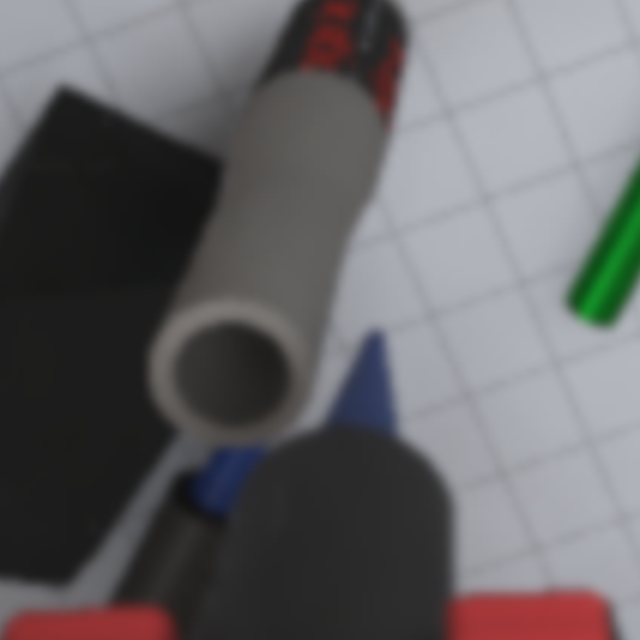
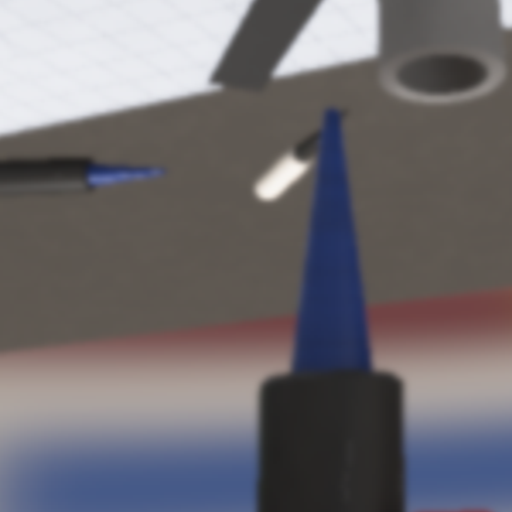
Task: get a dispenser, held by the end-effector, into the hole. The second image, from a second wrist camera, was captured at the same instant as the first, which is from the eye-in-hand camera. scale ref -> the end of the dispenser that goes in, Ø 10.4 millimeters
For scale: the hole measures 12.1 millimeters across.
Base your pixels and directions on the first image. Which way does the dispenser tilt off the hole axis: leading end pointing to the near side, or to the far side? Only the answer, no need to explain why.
Far side
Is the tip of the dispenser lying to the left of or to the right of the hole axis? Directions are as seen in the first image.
Right
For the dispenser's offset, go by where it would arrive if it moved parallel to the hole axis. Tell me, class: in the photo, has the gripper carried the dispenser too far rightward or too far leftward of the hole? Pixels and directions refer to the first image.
It has carried it too far rightward.
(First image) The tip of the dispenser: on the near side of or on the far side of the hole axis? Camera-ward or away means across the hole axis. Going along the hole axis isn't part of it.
Near side
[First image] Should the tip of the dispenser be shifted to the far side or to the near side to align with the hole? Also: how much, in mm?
Far side, 9 mm
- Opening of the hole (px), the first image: (232,374)
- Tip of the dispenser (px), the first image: (375,338)
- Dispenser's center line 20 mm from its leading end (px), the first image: (360,432)
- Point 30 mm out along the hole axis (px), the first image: (174,545)
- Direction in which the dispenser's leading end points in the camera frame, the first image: [-0.05, -0.24, 0.97]
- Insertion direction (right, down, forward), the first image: [-0.03, -0.29, 0.96]
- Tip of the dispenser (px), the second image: (331,111)
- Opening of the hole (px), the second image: (442,75)
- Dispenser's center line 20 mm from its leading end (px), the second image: (331,259)
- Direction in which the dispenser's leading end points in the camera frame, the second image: [-0.04, -0.96, 0.27]
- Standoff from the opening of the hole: 2 mm
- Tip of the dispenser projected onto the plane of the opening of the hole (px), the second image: (331,95)
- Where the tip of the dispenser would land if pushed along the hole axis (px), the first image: (377,328)
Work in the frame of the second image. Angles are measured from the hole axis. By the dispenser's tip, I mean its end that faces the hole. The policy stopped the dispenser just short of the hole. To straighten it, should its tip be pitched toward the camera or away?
Its tip should be pitched away from the camera.
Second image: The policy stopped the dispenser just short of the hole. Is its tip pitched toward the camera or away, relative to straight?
Its tip is pitched toward the camera.
